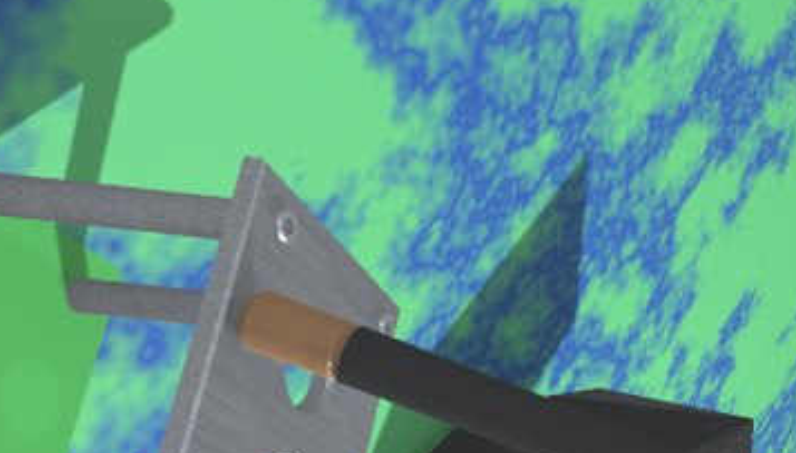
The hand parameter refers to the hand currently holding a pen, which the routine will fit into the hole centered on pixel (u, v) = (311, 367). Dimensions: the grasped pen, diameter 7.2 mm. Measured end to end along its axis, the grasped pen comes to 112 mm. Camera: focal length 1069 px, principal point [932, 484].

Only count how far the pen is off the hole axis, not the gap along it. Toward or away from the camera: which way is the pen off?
Toward the camera
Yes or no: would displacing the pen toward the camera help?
No
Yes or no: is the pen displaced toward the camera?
Yes
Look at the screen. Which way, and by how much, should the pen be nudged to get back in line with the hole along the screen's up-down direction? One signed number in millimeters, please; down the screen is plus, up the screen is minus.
+5.5 mm
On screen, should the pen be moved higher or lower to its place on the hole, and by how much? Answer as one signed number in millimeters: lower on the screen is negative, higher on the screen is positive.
-5.5 mm
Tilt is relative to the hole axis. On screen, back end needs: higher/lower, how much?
Higher, 17°
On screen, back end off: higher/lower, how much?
Lower, 17°
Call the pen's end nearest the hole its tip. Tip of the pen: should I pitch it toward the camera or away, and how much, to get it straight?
Away, 10°
